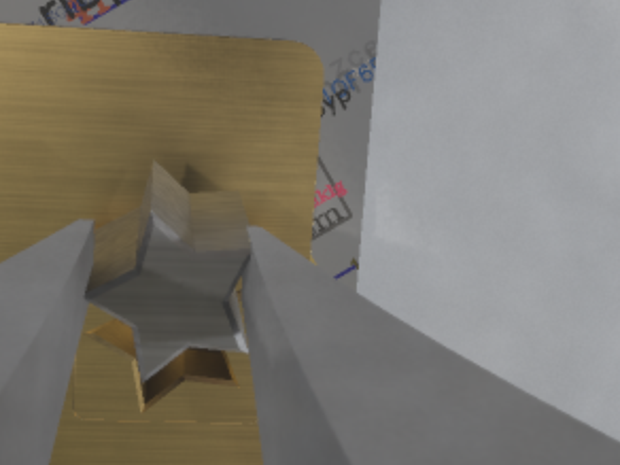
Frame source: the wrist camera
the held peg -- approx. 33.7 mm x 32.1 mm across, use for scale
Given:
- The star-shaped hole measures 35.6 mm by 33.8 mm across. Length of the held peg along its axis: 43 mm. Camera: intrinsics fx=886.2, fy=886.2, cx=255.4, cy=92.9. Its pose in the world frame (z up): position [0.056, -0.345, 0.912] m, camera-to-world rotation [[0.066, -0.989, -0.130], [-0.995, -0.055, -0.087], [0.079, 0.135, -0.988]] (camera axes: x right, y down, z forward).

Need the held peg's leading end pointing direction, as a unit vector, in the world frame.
[0.02, 0.02, -1.00]
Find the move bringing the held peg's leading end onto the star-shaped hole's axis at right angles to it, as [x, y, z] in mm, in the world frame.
[-26.2, -1.0, 0.0]
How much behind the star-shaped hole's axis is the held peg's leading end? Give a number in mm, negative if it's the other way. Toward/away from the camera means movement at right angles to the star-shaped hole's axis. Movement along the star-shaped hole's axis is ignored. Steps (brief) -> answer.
Leading end at [173, 230], star-shaped hole at [172, 336]
Gap along the axis ≈ 0.6 mm
Pushed straight in, it lands at [173, 229]
Its miss has a component of 107.4 px toward the viewer
Scale that way ≈ 4.1 px/mm
Offset = 107.4 / 4.1 = 26.2 mm
Answer: -26.2
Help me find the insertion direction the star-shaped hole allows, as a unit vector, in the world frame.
[0.00, 0.00, -1.00]
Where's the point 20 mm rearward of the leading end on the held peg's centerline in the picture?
[174, 259]
